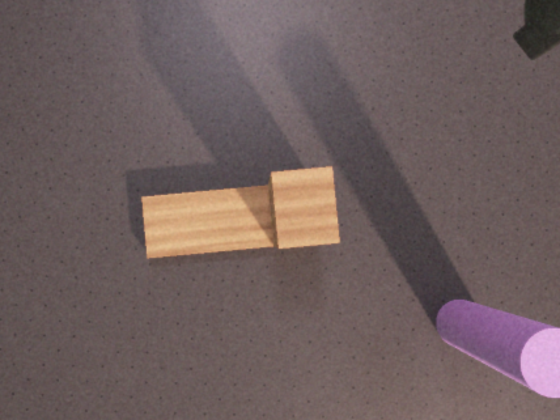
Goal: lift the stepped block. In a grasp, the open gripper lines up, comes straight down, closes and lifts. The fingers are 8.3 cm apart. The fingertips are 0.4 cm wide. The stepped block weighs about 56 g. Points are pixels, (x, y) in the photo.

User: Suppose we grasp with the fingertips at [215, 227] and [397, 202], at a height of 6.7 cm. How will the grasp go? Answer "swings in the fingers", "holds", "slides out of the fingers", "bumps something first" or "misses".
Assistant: holds
